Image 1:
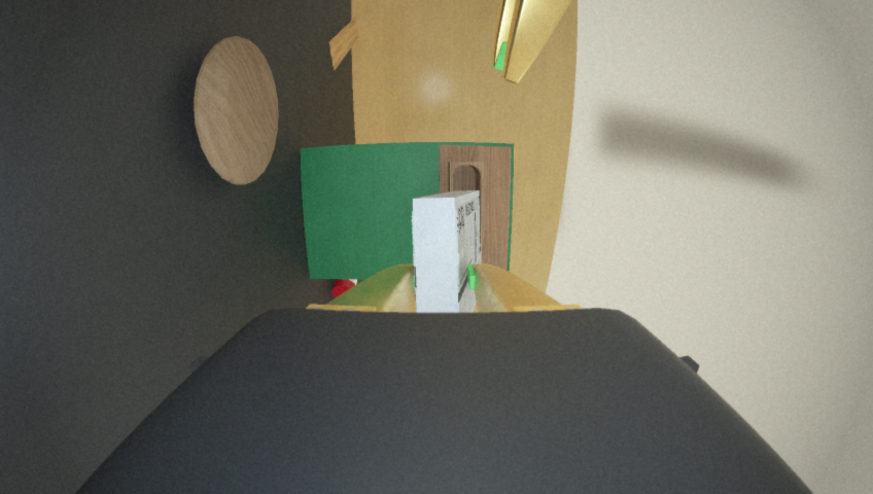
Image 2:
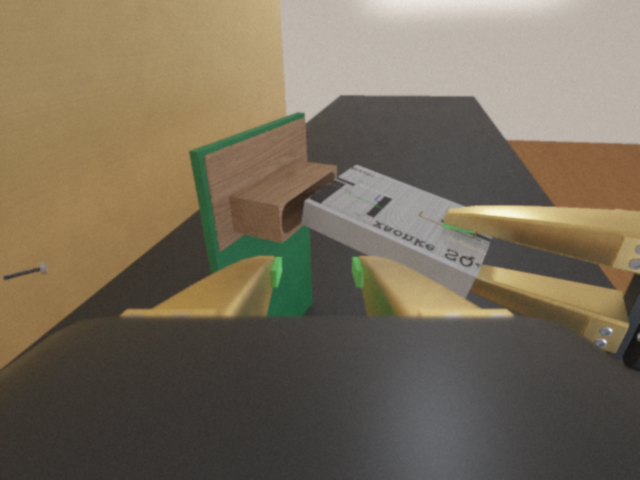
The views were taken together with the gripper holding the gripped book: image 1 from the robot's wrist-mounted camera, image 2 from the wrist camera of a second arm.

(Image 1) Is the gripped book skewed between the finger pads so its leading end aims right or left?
Right

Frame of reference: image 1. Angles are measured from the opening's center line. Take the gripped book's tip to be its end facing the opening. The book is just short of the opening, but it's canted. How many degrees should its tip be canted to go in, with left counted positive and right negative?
+12.7°

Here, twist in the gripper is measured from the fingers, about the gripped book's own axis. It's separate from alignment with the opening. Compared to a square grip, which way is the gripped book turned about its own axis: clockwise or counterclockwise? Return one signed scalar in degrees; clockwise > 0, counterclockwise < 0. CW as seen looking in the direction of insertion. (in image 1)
-1.6

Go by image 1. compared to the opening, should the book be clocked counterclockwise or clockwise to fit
clockwise

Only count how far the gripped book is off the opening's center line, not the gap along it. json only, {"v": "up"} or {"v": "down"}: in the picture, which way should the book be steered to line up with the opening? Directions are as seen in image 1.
{"v": "up"}

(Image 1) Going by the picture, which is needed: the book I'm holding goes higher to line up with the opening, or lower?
higher

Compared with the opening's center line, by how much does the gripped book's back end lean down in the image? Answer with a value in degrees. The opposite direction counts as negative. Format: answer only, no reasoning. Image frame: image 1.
-3.0

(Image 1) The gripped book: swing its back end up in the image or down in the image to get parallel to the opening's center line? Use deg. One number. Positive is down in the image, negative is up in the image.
3.0
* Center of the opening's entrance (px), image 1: (466, 216)
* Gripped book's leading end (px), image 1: (468, 241)
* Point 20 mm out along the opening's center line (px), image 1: (469, 221)
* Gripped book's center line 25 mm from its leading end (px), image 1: (463, 248)
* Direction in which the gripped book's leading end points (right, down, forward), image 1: [0.20, -0.20, 0.96]
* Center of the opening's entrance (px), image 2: (312, 200)
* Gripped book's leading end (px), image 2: (331, 191)
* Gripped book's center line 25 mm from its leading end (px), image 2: (363, 204)
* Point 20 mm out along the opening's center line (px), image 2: (339, 205)
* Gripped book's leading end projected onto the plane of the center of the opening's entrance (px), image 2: (323, 190)
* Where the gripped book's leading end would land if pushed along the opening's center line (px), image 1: (467, 239)
